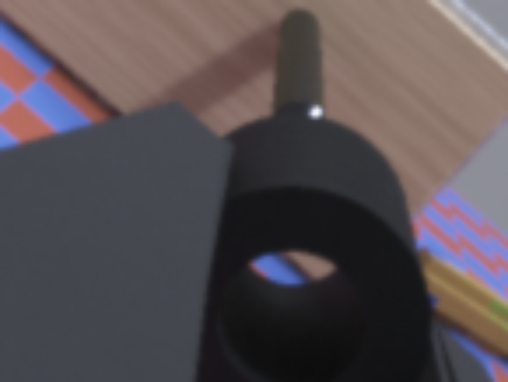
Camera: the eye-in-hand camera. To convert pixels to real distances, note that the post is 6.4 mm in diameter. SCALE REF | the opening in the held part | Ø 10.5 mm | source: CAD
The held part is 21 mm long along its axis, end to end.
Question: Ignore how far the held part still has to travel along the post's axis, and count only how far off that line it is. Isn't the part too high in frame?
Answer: Yes
